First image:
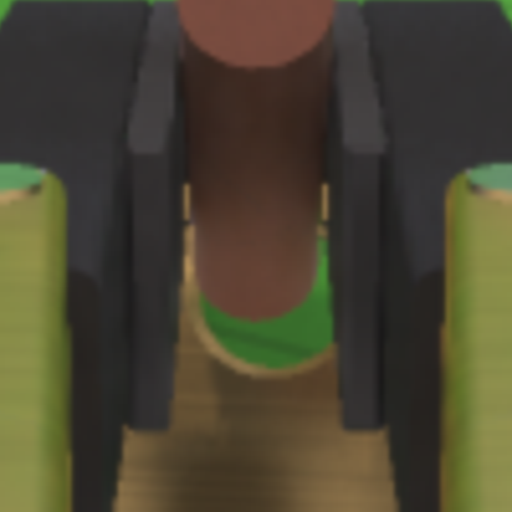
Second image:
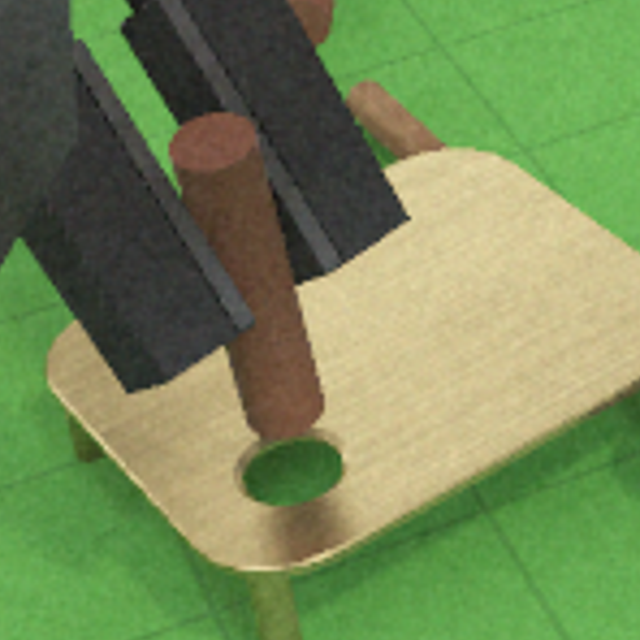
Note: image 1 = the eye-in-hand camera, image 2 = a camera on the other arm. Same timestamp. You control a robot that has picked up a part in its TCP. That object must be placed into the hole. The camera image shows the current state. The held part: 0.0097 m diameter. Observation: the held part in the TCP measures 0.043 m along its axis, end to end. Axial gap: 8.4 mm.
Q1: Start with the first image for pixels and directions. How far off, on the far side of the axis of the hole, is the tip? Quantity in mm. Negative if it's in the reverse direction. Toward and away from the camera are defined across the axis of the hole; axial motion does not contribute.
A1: 0.0
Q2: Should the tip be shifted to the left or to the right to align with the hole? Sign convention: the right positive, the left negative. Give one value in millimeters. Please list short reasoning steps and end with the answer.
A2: Tip at (255, 262), hole at (274, 291)
Gap along the axis ≈ 8.4 mm
Pushed straight in, it lands at (266, 293)
Its miss has a component of 9.0 px to the left
Scale that way ≈ 12.44 px/mm
Offset = 9.0 / 12.44 = 0.7 mm
So: 0.7
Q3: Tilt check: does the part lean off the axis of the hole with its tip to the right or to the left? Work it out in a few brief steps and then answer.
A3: Tip at (255, 262)
30 mm back along its center line: (255, 89)
If it were straight, that would be at (210, 123)
The difference has a component of 54.2 px to the right
At about 15.2 px/mm, that's 54.2 / 15.2 = 3.6 mm
Its upper end leans asin(3.6 / 30) = 7° that way, so its tip points to the left
So: left
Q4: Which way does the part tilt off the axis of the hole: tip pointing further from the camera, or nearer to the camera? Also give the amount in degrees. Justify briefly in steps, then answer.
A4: Tip at (255, 262)
30 mm back along its center line: (255, 89)
If it were straight, that would be at (210, 123)
The difference has a component of 20.3 px further from the camera
At about 14.07 px/mm, that's 20.3 / 14.07 = 1.4 mm
Its upper end leans asin(1.4 / 30) = 3° that way, so its tip points nearer to the camera
So: nearer, 3 degrees
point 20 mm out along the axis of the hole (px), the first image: (249, 210)
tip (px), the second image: (285, 408)
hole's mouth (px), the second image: (292, 465)
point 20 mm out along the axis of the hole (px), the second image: (266, 335)
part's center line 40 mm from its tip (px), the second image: (217, 159)
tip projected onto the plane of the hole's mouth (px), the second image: (295, 461)
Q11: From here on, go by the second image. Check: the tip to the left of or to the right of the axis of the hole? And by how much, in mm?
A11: right, 0.5 mm
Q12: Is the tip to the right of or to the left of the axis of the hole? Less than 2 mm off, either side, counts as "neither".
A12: neither
